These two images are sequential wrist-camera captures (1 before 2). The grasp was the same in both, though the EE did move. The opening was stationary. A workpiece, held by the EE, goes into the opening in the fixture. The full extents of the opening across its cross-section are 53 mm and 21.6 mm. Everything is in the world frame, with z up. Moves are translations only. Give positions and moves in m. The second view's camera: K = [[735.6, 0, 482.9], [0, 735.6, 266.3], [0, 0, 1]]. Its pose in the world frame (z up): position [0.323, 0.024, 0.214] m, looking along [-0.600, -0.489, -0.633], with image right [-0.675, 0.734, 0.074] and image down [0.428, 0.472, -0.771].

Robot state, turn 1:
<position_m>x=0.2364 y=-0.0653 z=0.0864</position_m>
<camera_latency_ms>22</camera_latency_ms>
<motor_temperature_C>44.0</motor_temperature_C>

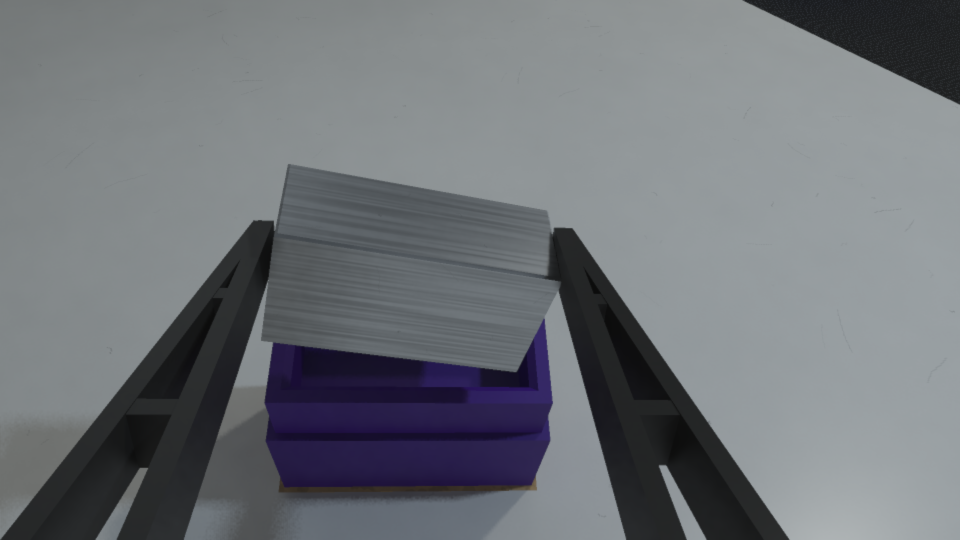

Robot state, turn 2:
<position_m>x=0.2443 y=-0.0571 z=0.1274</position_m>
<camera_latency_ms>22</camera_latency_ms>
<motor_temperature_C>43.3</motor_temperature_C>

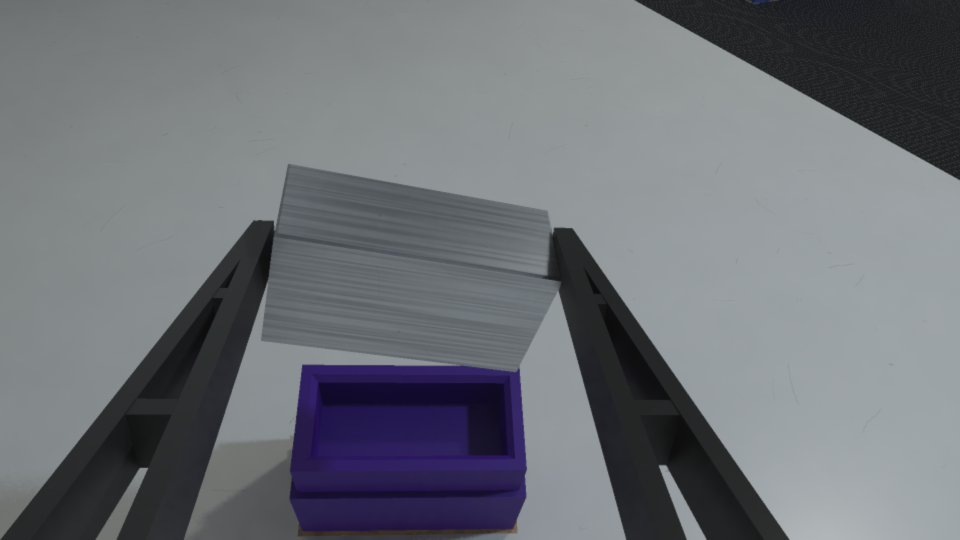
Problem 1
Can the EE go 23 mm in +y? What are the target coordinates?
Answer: x=0.2443 y=-0.0341 z=0.1274
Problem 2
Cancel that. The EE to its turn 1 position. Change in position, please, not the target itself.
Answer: x=-0.0079 y=-0.0082 z=-0.0410
